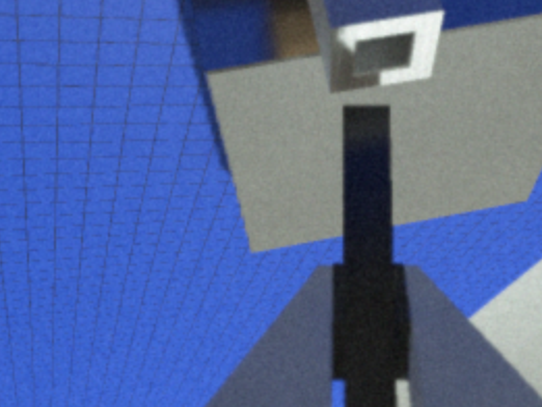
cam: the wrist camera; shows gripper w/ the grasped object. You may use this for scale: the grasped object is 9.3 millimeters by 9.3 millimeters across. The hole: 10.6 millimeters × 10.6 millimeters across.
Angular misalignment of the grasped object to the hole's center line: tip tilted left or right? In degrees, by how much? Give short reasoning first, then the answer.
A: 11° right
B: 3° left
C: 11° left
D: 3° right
Tip at (365, 117)
50 mm back along its center line: (368, 359)
If it were straight, that would be at (424, 355)
The difference has a component of 54.0 px left
At about 5.51 px/mm, that's 54.0 / 5.51 = 9.8 mm
Its back end leans asin(9.8 / 50) = 11° that way, so its tip points right
=> A
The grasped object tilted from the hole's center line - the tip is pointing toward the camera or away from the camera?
away
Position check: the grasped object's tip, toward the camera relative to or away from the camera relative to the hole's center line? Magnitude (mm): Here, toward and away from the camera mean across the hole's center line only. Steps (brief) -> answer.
Tip at (365, 117), hole at (383, 54)
Gap along the axis ≈ 4.1 mm
Pushed straight in, it lands at (361, 99)
Its miss has a component of 37.5 px away from the camera
Scale that way ≈ 2.82 px/mm
Offset = 37.5 / 2.82 = 13.3 mm
=> away, 13.3 mm
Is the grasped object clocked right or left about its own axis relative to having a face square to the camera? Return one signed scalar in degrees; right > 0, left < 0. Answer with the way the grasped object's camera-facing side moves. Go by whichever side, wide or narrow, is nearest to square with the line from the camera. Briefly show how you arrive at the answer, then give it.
Across its tip, its midline runs from (342, 117) to (388, 117)
Square to the camera, that would run from (342, 118) to (388, 117)
So it's rolled about 2° right
=> +2
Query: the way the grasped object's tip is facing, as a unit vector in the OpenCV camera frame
[-0.01, -0.95, 0.32]
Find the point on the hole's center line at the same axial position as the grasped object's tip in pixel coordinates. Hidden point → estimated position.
(388, 73)
